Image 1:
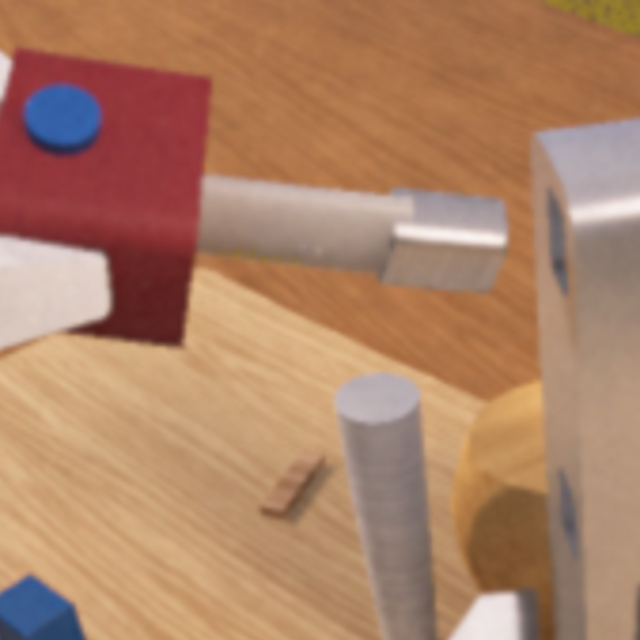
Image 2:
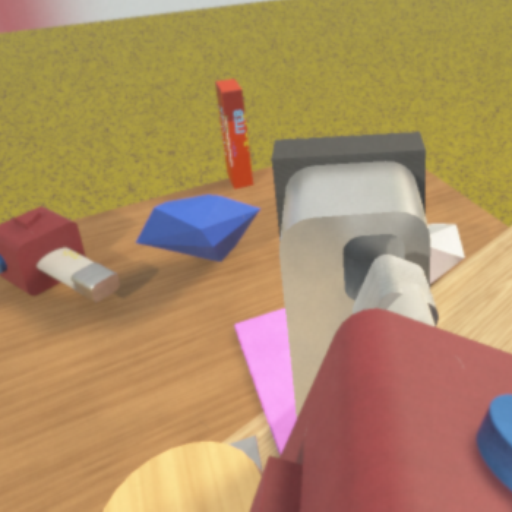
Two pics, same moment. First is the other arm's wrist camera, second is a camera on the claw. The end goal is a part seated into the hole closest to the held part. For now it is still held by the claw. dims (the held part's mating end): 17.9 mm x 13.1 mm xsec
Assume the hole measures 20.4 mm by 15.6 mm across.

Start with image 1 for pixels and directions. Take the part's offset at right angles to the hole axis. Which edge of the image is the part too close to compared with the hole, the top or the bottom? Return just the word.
top
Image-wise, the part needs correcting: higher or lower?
Lower
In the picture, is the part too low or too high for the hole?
It's too high in the picture.
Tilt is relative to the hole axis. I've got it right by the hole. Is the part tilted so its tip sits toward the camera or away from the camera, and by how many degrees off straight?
Tip away from the camera, 7.2°
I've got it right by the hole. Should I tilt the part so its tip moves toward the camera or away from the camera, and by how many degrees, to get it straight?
Tip toward the camera, 7.2°
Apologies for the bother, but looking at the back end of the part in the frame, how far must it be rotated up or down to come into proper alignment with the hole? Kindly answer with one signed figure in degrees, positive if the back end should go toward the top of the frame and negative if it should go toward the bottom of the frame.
-12.0°
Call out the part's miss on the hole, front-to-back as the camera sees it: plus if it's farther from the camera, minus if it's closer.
-3.2 mm
